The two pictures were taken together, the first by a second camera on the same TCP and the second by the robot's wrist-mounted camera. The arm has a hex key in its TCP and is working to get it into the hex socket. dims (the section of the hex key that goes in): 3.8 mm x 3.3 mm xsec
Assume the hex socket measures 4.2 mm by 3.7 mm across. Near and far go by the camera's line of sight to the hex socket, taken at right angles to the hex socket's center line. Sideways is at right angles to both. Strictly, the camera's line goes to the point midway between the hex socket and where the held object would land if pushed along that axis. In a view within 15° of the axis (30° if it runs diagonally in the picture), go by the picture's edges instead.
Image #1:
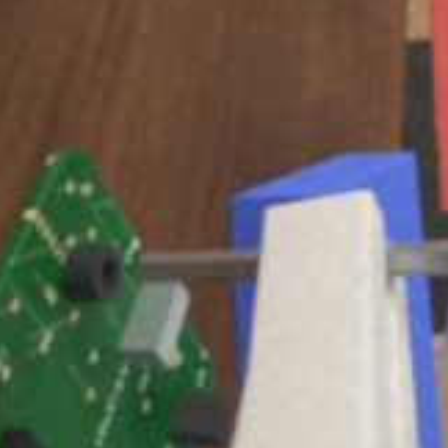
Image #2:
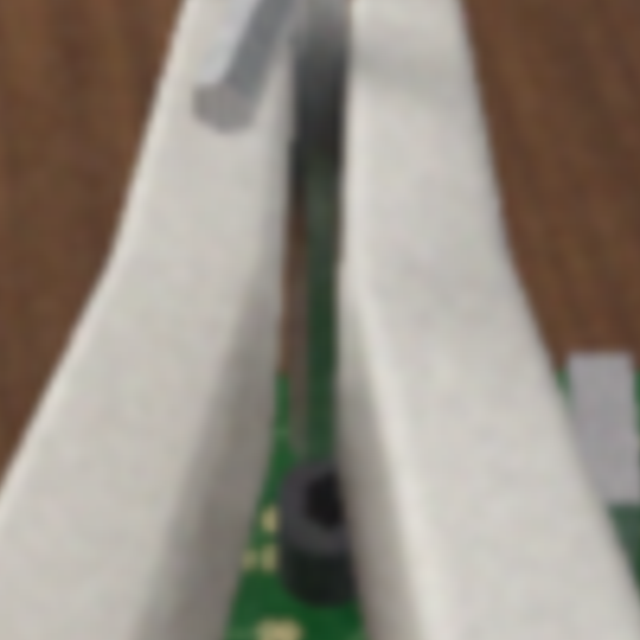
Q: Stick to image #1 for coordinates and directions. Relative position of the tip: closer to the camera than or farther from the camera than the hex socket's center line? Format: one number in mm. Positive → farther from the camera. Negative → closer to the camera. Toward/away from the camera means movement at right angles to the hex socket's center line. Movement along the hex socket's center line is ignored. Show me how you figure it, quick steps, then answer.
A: Image #1: tip at (143, 268), hex socket at (108, 274)
Image #2: tip at (315, 440), hex socket at (330, 500)
Let g be the gap along the axis, d the offset away from image #1's camera, and s the offset downward in image #1
s ≈ -0.7 mm
In image #1 it looks 4.6 mm out along the axis: 0.85 g + 0.52 d = 4.6
In image #2 it looks -1.2 mm across the axis (right is positive): 0.83 d + 0.56 s = -1.2
Solving: g = 6.0 mm, d = -1.0 mm
Answer: -1.0
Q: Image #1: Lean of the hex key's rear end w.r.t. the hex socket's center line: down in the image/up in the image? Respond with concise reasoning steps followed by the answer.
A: Tip at (143, 268)
30 mm back along its center line: (348, 261)
If it were straight, that would be at (350, 269)
The difference has a component of 8.1 px up in the image
At about 8.72 px/mm, that's 8.1 / 8.72 = 0.9 mm
Its rear end leans asin(0.9 / 30) = 2° that way, so its tip points down in the image
Answer: up
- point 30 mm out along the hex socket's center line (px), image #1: (308, 275)
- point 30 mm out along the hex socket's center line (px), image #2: (347, 178)
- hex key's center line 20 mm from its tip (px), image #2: (316, 219)
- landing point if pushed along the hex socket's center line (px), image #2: (313, 500)
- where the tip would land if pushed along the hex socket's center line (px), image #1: (105, 268)
